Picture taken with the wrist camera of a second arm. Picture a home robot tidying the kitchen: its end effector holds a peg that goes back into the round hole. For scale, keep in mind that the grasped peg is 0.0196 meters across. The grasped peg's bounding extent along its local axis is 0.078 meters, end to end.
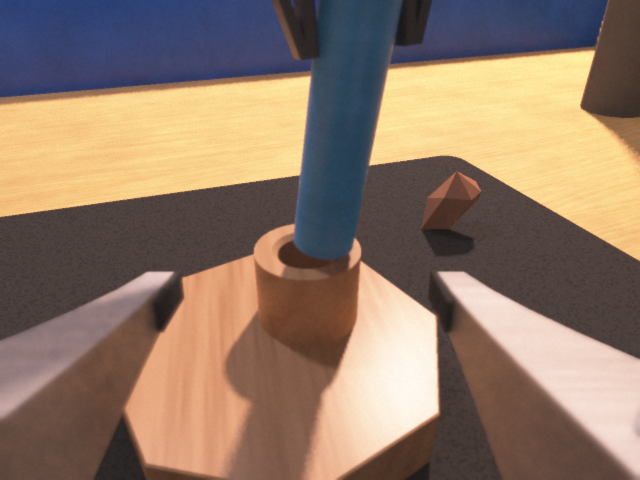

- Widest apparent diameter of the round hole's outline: 61 px
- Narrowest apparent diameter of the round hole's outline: 32 px
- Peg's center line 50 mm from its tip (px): [346, 87]
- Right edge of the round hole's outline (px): [337, 248]
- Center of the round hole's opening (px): [307, 248]
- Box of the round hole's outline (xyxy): [277, 233, 337, 265]
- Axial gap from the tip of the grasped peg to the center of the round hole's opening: 4.3 mm
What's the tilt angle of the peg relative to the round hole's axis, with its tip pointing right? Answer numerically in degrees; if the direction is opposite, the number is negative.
-7
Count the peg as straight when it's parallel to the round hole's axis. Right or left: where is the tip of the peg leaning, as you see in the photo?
left
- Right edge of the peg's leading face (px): [353, 243]
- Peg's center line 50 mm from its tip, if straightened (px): [324, 81]
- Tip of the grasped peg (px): [323, 240]
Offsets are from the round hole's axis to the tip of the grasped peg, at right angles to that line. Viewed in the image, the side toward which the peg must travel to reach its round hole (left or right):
Left
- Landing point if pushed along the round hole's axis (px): [323, 252]
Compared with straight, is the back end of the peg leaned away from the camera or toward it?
Toward the camera
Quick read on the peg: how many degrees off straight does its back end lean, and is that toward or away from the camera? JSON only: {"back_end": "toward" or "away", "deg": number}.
{"back_end": "toward", "deg": 5}
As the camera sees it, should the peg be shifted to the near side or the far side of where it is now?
the far side
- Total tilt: 8°
